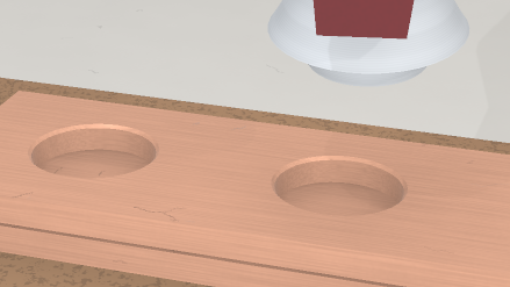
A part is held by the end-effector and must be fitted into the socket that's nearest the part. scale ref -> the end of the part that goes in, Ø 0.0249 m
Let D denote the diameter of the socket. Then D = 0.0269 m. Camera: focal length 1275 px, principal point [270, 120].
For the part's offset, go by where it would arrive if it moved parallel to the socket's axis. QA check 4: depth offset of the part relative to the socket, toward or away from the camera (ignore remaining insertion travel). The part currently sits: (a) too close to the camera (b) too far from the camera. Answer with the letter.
a
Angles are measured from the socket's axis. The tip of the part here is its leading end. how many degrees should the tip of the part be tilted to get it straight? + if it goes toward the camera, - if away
+7°
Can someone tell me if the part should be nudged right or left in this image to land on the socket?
It should be nudged left.
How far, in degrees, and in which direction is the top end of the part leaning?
2° to the left
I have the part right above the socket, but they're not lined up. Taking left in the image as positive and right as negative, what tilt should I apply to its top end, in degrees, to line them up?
-2°
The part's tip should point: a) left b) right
a
